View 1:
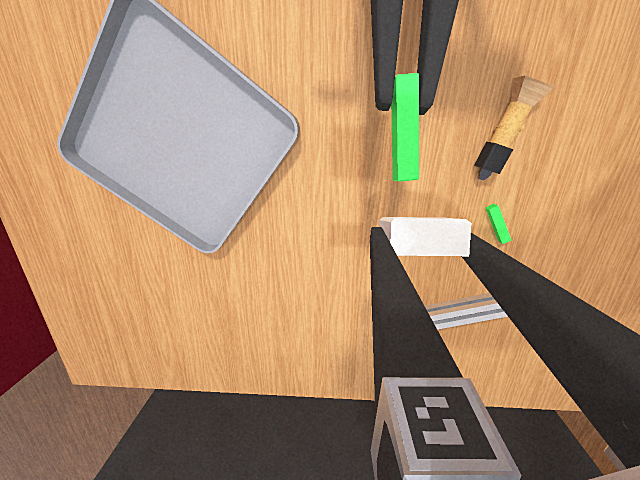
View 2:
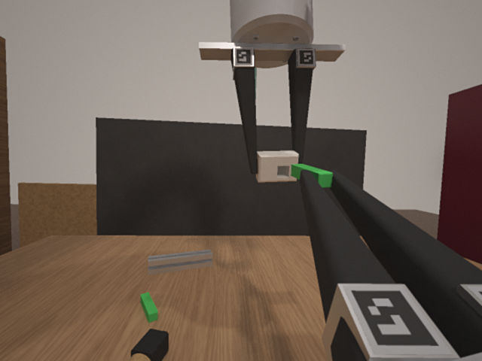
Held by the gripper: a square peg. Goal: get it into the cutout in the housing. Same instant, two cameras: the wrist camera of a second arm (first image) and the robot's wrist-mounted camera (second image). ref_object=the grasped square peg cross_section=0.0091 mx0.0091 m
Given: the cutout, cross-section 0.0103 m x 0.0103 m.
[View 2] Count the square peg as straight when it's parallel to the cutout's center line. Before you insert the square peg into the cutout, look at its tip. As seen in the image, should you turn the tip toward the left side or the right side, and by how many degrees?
The right side, 5.3 degrees
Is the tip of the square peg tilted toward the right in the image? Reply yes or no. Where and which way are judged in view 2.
no
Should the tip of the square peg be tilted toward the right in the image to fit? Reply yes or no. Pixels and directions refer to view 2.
yes
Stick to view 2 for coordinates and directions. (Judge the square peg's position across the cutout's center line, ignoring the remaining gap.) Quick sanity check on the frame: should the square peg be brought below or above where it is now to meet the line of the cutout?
Below
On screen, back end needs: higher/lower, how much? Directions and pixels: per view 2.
Lower, 7.5°
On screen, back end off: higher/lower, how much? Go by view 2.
Higher, 7.5°
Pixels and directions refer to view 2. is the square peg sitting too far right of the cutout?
yes
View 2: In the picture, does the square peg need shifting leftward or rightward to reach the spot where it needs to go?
It needs shifting leftward.
